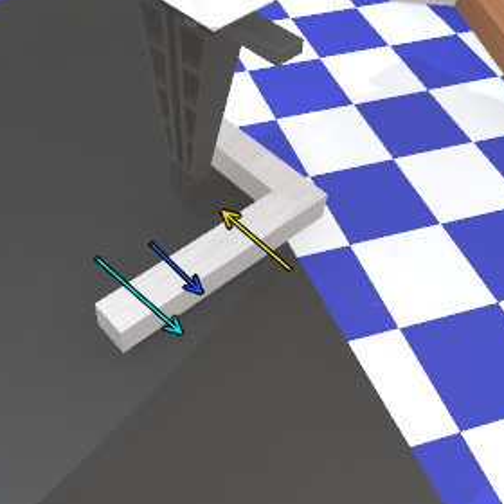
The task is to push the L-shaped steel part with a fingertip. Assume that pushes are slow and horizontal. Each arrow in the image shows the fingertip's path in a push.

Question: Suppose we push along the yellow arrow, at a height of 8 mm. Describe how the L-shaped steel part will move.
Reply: It slides along with almost no turn.
